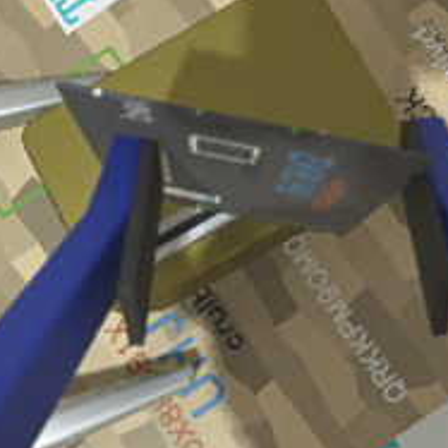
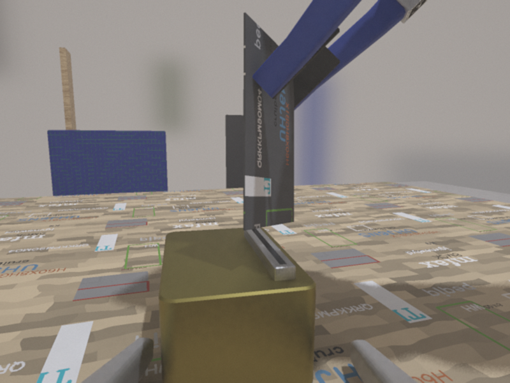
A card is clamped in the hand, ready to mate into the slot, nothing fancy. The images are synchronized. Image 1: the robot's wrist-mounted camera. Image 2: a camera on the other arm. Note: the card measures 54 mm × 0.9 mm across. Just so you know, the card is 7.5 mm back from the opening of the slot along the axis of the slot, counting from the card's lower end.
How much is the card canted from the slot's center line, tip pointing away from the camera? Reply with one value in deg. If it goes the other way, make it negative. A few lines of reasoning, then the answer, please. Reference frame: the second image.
If it were straight, the card would be seen about 75° from end-on
It's seen about 85° from end-on
Its back end leans 85 - 75 = 10° further from the camera, so its tip points nearer to the camera
So: -10
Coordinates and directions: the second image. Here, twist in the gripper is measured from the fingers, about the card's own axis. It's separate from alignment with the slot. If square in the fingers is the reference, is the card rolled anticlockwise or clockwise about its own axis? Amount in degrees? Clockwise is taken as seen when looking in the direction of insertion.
Clockwise, 13°
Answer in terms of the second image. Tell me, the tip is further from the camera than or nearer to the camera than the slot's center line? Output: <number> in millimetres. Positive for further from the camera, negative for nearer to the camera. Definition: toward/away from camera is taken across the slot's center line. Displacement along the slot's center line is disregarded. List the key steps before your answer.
Tip at [272, 225], slot at [265, 242]
Gap along the axis ≈ 7.5 mm
Pushed straight in, it lands at [272, 241]
Its miss has a component of 1.3 px further from the camera
Scale that way ≈ 0.65 px/mm
Offset = 1.3 / 0.65 = 2.0 mm
So: +2.0
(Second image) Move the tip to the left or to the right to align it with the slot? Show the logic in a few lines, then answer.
Tip at [272, 225], slot at [265, 242]
Gap along the axis ≈ 7.5 mm
Pushed straight in, it lands at [272, 241]
Its miss has a component of 7.2 px to the right
Scale that way ≈ 2.17 px/mm
Offset = 7.2 / 2.17 = 3.3 mm
So: Left
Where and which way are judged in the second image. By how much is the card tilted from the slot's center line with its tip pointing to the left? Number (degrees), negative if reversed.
0
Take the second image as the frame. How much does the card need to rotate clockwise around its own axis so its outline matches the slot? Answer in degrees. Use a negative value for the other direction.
-40
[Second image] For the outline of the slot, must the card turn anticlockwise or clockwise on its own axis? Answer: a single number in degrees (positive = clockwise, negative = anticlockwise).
-40
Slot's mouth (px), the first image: [223, 204]
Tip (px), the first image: [229, 212]
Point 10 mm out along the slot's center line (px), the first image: [216, 200]
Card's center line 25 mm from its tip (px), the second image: [272, 171]
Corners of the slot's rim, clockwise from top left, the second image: [249, 227], [254, 227], [287, 264], [279, 264]
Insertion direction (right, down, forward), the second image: [0.00, 0.99, 0.15]
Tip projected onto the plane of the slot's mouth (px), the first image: [234, 216]
